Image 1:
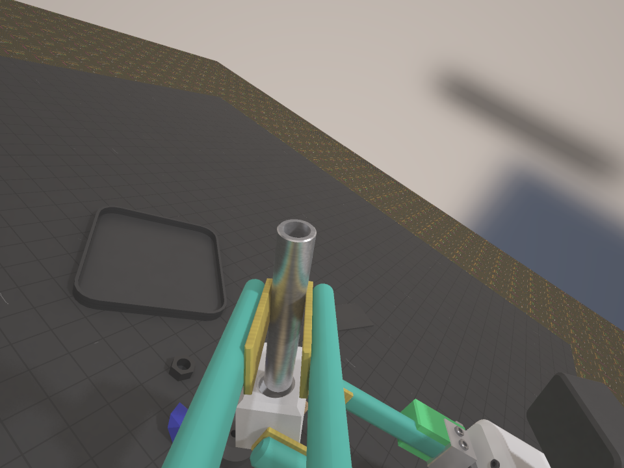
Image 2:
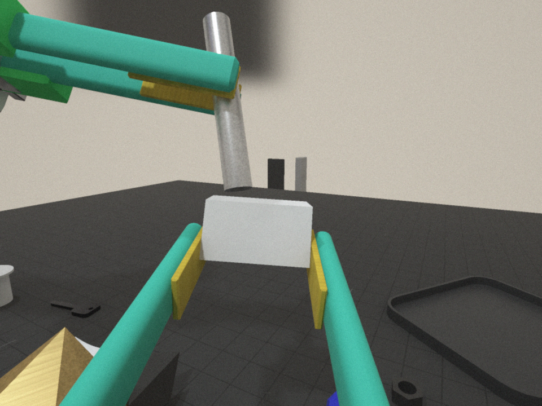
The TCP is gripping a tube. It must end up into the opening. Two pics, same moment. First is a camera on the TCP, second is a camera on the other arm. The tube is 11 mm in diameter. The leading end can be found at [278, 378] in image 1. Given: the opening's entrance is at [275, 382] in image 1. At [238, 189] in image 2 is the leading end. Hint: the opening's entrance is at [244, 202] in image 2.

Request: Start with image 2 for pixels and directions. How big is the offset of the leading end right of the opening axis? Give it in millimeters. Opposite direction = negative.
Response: -2.9
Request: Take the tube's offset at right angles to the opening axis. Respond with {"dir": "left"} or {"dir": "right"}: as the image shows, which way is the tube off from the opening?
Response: {"dir": "left"}
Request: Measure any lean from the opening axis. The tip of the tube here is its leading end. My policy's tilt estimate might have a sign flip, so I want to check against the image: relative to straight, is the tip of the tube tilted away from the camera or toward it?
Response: The tip is tilted away from the camera.
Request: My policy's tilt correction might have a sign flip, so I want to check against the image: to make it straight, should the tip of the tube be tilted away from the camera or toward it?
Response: The tip should be tilted toward the camera.
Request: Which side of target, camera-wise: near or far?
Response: Near.
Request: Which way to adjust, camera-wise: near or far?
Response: Far.
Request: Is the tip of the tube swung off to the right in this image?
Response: Yes.
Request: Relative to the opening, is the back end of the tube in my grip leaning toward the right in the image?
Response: No
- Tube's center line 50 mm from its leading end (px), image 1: [290, 283]
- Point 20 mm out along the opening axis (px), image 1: [277, 341]
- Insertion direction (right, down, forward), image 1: [-0.08, 0.92, 0.38]
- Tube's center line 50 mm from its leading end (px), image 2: [222, 67]
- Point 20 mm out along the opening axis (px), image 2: [249, 152]
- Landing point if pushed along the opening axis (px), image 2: [237, 200]
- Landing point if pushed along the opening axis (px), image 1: [277, 388]
